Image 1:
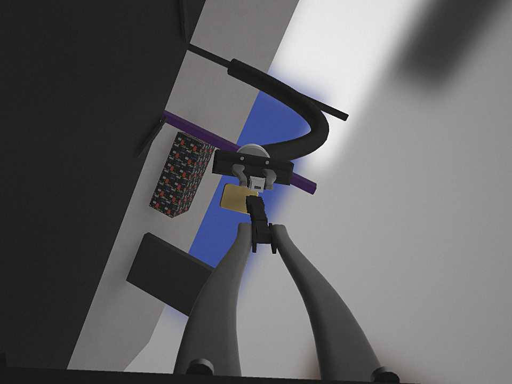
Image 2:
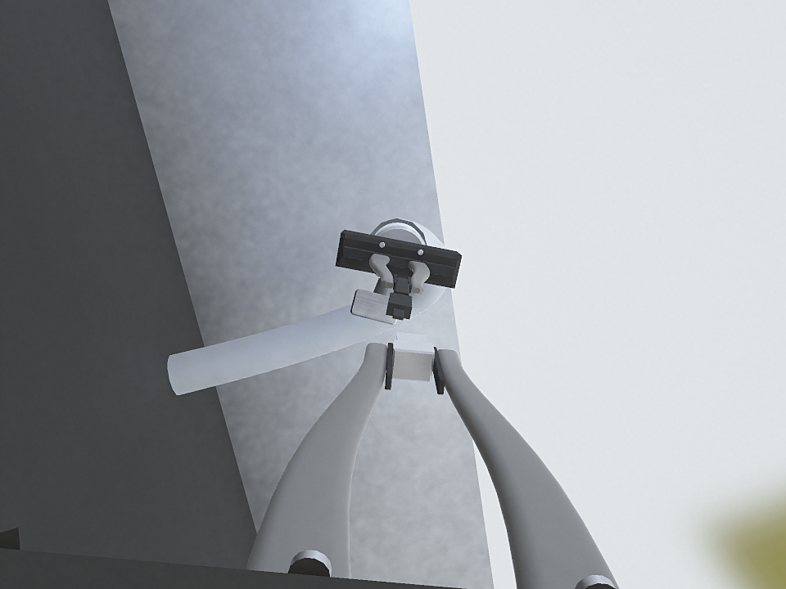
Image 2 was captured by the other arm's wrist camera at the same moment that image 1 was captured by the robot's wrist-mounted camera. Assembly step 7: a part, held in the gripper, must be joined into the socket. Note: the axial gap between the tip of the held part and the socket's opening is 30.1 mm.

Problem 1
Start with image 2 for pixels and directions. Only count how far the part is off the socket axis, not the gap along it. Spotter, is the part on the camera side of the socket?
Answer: Yes

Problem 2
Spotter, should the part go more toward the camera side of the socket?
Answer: No

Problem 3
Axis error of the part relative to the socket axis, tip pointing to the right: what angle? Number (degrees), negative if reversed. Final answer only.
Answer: -1.9

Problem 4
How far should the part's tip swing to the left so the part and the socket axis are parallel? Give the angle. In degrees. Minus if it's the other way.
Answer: -1.9

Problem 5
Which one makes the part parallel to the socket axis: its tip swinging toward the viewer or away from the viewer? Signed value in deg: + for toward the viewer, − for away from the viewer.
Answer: -0.5

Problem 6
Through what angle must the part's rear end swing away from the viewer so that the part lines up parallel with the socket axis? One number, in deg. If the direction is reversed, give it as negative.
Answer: -0.5
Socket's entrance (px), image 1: [257, 187]
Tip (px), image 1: [252, 196]
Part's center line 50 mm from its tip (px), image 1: [257, 213]
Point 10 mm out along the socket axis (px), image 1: [257, 189]
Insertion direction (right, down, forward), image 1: [-0.04, -0.21, 0.98]
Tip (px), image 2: [398, 317]
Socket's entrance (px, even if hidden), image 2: [410, 343]
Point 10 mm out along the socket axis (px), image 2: [409, 335]
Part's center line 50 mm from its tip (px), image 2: [400, 295]
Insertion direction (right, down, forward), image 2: [-0.01, 0.21, -0.98]
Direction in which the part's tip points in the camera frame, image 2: [-0.04, 0.20, -0.98]
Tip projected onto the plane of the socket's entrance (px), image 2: [398, 337]
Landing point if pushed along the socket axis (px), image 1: [251, 188]

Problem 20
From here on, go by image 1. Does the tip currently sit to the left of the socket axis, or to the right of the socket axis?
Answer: Left

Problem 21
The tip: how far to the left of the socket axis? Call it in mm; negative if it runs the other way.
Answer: 5.3

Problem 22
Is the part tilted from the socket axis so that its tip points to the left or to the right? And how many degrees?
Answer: Left, 1.9°
